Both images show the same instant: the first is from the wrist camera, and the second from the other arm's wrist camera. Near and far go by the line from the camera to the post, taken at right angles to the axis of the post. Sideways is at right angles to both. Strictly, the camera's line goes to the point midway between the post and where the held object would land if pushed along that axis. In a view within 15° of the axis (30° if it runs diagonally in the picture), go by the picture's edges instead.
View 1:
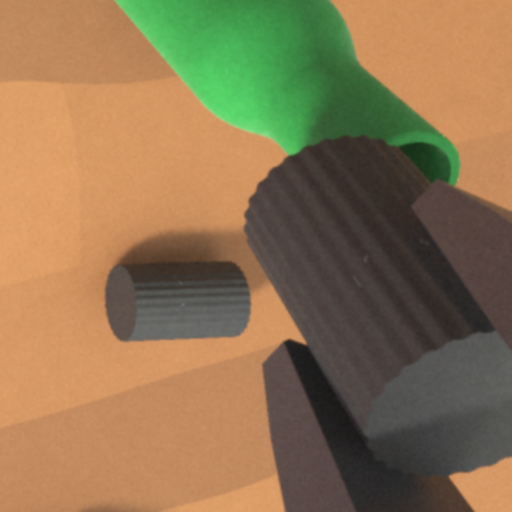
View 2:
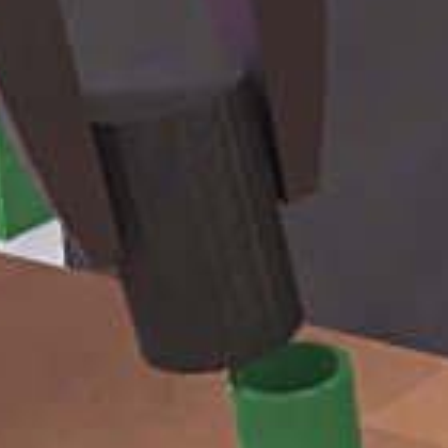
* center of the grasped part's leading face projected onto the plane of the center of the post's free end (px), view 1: [319, 195]
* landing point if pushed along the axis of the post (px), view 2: [225, 349]
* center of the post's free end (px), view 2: [289, 368]
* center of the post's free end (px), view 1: [401, 185]
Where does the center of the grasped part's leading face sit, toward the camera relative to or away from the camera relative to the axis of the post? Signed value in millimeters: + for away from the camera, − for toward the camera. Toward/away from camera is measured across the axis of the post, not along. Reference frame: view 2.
+7
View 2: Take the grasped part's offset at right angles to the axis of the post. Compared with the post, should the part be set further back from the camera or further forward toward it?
Further forward
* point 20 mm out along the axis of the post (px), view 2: [264, 199]
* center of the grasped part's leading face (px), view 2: [222, 332]
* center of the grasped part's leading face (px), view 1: [328, 206]
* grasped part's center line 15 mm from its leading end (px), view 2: [191, 211]
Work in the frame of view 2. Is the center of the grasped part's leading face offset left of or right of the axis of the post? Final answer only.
left
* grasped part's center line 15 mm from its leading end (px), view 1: [394, 297]
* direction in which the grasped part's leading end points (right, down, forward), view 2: [0.22, 0.85, 0.48]
